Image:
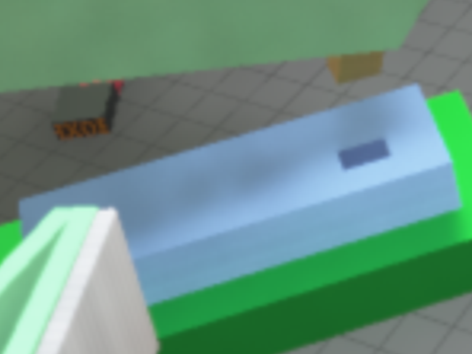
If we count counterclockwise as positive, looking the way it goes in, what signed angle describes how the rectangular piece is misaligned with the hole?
10.2°
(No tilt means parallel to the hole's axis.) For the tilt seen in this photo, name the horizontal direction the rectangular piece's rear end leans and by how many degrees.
Right, 14.6°
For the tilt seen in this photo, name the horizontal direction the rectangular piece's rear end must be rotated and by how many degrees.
Left, 14.6°
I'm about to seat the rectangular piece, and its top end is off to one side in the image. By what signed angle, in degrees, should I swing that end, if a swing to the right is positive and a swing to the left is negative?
-14.6°
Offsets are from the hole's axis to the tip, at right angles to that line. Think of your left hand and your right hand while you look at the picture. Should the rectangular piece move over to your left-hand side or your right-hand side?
It should move over to the left-hand side.
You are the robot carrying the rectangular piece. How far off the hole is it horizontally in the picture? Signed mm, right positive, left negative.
+2 mm
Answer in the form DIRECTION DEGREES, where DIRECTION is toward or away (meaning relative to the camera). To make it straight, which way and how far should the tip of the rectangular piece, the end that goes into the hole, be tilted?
toward 12.9
